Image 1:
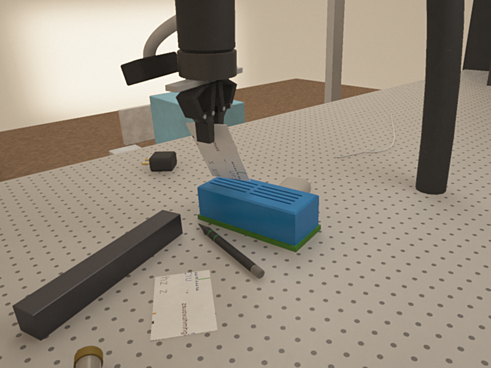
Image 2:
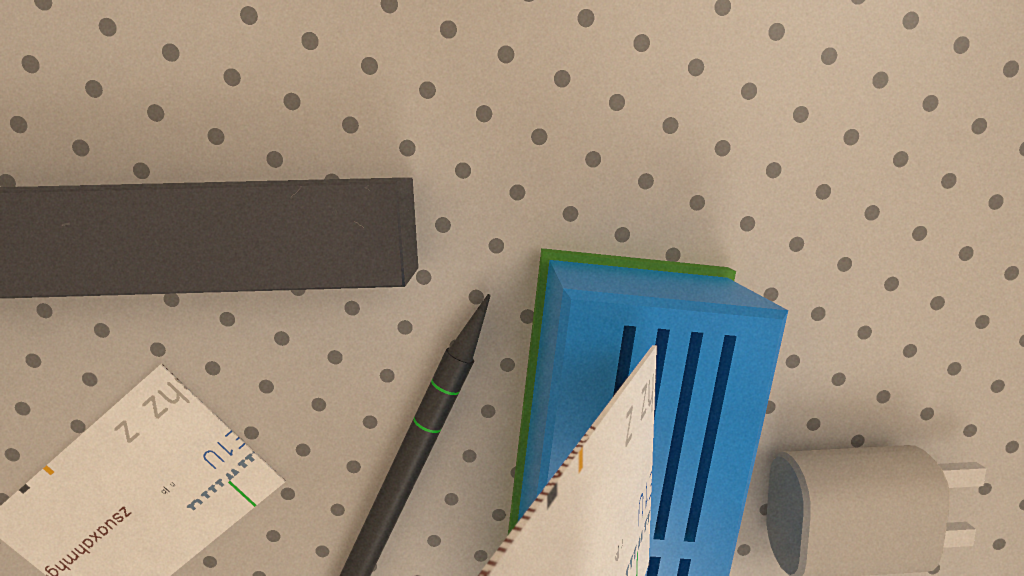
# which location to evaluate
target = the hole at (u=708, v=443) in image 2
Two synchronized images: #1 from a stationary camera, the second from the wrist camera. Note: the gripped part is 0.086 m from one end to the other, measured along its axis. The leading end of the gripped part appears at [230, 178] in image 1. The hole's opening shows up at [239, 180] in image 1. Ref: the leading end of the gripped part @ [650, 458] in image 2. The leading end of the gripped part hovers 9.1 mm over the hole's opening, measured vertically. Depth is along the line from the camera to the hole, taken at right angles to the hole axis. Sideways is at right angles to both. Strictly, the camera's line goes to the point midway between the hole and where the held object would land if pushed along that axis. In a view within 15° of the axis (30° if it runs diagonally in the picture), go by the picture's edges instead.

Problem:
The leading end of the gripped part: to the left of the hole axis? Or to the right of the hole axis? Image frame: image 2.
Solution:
Left
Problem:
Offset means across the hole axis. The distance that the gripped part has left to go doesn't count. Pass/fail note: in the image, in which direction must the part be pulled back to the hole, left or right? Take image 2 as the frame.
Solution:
Right
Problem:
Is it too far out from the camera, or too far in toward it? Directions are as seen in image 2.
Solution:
Too far in toward the camera, 10.1 mm.
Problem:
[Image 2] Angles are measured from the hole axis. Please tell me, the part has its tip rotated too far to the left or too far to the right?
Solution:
Too far to the right.
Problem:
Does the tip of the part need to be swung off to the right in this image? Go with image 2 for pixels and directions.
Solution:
No.
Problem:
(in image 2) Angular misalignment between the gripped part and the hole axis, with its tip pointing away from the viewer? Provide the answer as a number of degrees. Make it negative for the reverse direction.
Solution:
16
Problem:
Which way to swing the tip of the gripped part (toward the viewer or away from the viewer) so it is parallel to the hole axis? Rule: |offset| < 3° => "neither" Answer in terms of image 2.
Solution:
Toward
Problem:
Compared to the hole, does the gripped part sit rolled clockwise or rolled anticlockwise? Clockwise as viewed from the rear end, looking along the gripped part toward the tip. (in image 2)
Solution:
Anticlockwise
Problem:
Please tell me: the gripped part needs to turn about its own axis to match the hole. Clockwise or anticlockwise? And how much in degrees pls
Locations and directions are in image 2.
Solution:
7° clockwise
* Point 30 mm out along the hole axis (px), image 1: [238, 158]
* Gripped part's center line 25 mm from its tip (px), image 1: [224, 163]
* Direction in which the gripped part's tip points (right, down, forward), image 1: [0.29, 0.68, 0.68]
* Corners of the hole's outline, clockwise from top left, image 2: [724, 334], [736, 335], [694, 542], [683, 541]
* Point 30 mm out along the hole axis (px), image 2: [763, 517]
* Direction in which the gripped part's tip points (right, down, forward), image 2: [0.41, -0.18, 0.90]
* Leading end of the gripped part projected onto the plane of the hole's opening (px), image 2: [641, 439]
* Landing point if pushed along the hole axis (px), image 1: [231, 185]
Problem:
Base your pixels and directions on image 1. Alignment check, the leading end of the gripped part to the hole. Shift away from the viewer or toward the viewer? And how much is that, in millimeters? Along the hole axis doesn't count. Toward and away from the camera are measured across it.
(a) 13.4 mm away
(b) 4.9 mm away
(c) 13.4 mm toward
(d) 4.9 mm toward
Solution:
a
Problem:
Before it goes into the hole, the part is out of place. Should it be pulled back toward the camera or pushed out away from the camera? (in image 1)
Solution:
Pushed out
